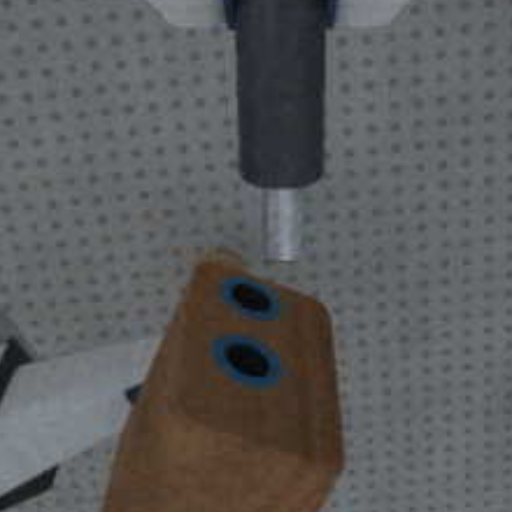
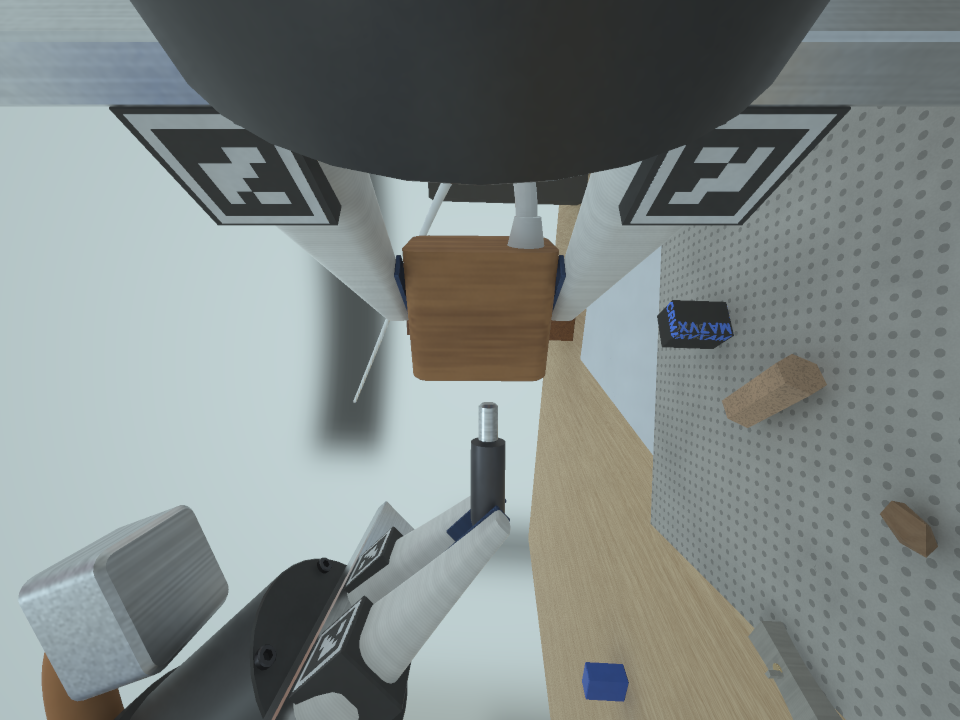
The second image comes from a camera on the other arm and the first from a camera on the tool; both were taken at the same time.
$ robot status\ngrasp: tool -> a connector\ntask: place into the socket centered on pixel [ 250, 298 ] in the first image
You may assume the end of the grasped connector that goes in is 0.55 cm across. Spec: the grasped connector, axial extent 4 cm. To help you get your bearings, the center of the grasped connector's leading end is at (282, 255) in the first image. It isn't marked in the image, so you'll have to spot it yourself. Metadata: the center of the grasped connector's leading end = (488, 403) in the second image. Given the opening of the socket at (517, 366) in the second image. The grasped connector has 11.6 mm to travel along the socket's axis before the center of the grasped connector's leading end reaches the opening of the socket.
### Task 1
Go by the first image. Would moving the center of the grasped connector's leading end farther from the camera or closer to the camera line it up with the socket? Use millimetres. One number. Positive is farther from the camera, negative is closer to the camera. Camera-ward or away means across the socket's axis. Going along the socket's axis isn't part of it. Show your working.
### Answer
The first image: tip at (282, 255), socket at (250, 298)
The second image: tip at (488, 403), socket at (517, 366)
Let g be the gap along the axis, d the offset away from the first image's camera, and s the offset to the right in the first image
s ≈ 1.2 mm
In the first image it looks 6.2 mm out along the axis: 0.86 g + 0.52 d = 6.2
In the second image it looks -7.3 mm across the axis (right is positive): 0.94 d - 0.35 s = -7.3
Solving: g = 11.6 mm, d = -7.3 mm
Answer: 7.3
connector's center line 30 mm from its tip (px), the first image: (280, 9)
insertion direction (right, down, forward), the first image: [-0.39, 0.86, 0.33]
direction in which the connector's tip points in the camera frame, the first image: [0.01, 0.94, 0.35]
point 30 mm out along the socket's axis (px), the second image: (511, 452)
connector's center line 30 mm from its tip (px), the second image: (487, 506)
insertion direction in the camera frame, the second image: [0.01, -0.88, -0.47]
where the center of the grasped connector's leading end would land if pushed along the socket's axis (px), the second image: (489, 366)
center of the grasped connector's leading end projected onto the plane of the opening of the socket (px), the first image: (246, 330)
